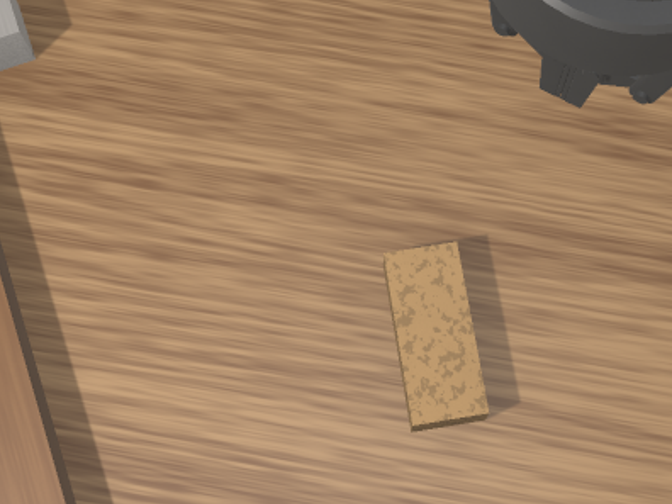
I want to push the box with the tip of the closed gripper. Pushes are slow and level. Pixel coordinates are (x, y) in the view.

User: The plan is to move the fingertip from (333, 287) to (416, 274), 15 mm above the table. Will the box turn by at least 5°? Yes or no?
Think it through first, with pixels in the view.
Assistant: In the view, it goes mostly right.
The center of mass is at (434, 336).
The push's line passes above the center of mass.
Pushing right, above the center of mass, turns it clockwise.
Answer: Yes
